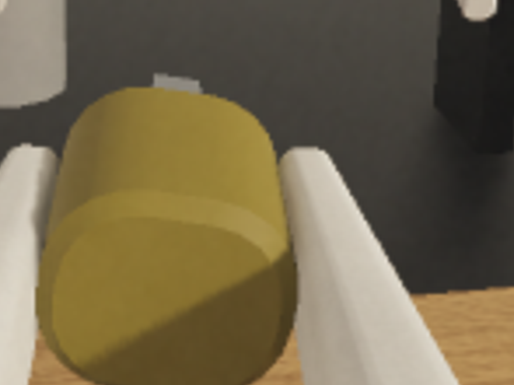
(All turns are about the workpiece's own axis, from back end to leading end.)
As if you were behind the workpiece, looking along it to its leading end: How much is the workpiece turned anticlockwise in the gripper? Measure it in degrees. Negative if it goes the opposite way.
-9

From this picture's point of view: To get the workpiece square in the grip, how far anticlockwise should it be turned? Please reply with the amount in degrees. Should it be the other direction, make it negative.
+9

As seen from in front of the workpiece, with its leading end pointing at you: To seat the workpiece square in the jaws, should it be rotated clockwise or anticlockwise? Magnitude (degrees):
clockwise, 9 degrees
